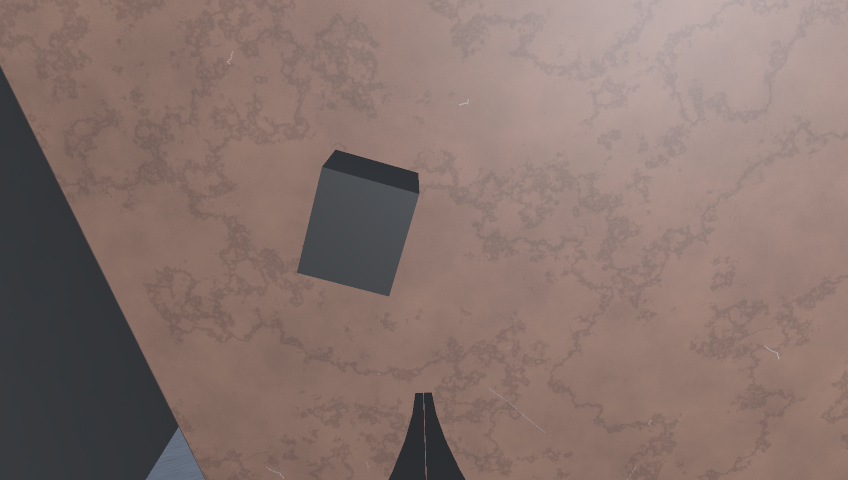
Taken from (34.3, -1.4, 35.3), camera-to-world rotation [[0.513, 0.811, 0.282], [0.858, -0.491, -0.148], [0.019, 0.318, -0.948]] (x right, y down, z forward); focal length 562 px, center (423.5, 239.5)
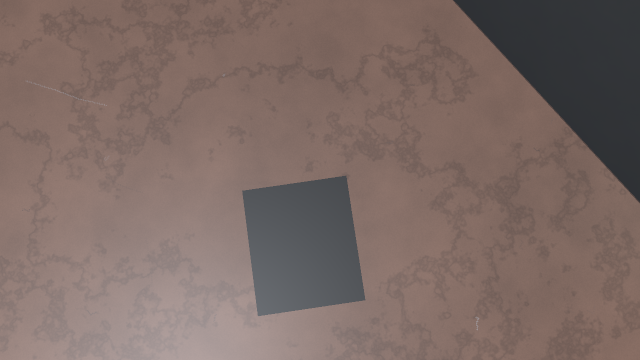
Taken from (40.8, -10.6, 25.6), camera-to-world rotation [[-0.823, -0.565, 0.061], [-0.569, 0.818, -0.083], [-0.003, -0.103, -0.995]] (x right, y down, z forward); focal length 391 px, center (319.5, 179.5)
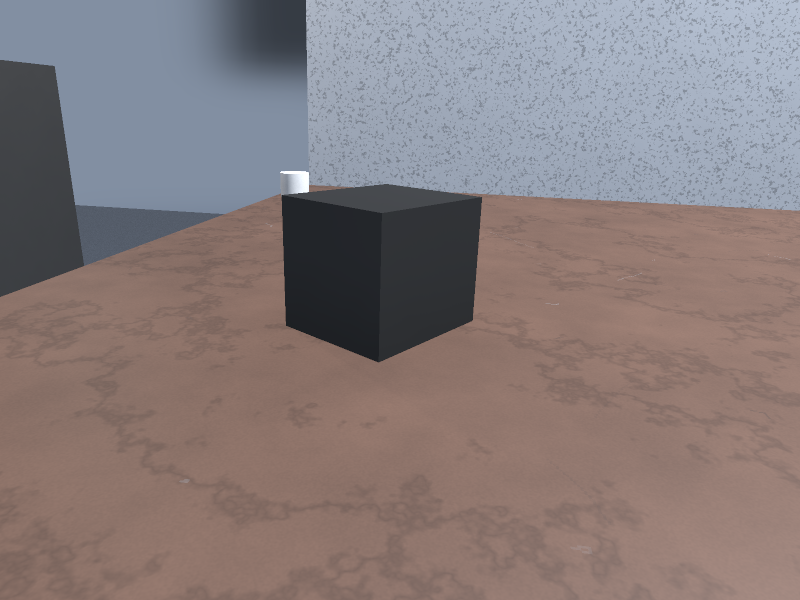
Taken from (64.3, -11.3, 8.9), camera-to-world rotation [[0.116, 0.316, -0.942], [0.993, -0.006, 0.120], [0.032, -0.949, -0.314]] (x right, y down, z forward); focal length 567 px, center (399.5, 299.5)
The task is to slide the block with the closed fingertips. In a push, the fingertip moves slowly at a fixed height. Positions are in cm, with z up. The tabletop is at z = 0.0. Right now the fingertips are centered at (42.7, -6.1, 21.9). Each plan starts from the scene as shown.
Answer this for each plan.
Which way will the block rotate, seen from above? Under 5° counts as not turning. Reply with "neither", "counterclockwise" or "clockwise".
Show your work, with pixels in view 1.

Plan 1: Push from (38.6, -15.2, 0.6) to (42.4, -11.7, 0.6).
Center of mass: (361, 219)
Path: (263, 229) to (342, 249)
Looking along the push, its line passes 3.0 cm right of the center of mass.
Pushing on the right turns it counterclockwise.
Answer: counterclockwise

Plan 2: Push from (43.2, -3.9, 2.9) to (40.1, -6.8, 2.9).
Center of mass: (361, 219)
Path: (454, 210) to (385, 190)
Looking along the push, its line passes 2.2 cm right of the center of mass.
Pushing on the right turns it counterclockwise.
Answer: counterclockwise

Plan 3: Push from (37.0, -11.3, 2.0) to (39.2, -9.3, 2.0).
Center of mass: (361, 219)
Path: (296, 181) to (343, 194)
Looking along the push, its line passes 1.0 cm left of the center of mass.
Pushing on the left turns it clockwise.
Answer: clockwise

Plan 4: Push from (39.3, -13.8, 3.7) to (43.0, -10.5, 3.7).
Center of mass: (361, 219)
Path: (277, 242) to (358, 264)
Looking along the push, its line passes 2.5 cm right of the center of mass.
Pushing on the right turns it counterclockwise.
Answer: counterclockwise

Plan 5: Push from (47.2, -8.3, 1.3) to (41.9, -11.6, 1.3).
Center of mass: (361, 219)
Path: (425, 286) to (339, 245)
Looking along the push, its line passes 2.7 cm left of the center of mass.
Pushing on the left turns it clockwise.
Answer: clockwise

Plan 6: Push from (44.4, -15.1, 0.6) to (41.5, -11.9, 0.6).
Center of mass: (361, 219)
Path: (317, 298) to (331, 239)
Looking along the push, its line passes 1.5 cm left of the center of mass.
Pushing on the left turns it clockwise.
Answer: clockwise

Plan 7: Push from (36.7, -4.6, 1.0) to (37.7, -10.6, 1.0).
Center of mass: (361, 219)
Path: (388, 117) to (314, 181)
Looking along the push, its line passes 3.4 cm right of the center of mass.
Pushing on the right turns it counterclockwise.
Answer: counterclockwise

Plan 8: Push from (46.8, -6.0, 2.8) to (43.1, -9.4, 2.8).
Center of mass: (361, 219)
Path: (453, 273) to (375, 253)
Looking along the push, its line passes 1.8 cm left of the center of mass.
Pushing on the left turns it clockwise.
Answer: clockwise
